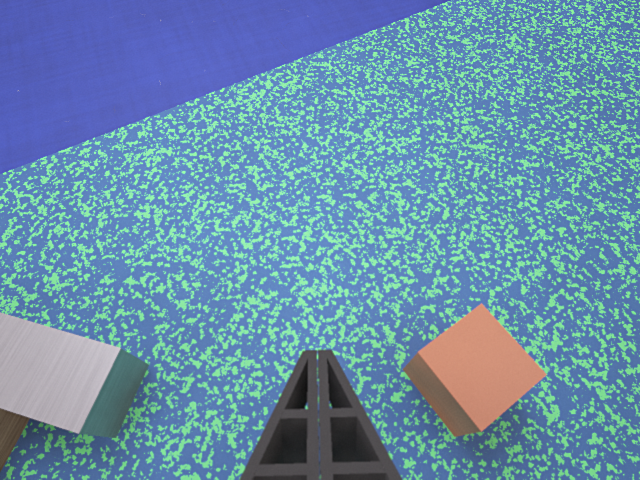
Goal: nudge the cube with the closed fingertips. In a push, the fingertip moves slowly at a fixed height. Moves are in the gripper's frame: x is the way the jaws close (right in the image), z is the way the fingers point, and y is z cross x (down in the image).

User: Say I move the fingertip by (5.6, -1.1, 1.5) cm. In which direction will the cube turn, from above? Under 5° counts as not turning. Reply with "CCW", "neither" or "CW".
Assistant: CW
